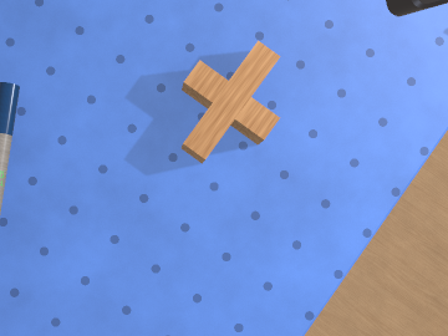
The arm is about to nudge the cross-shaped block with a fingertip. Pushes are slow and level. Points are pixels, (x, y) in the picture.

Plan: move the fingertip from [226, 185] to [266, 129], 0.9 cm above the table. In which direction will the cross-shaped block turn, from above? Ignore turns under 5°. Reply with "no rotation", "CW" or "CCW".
CCW
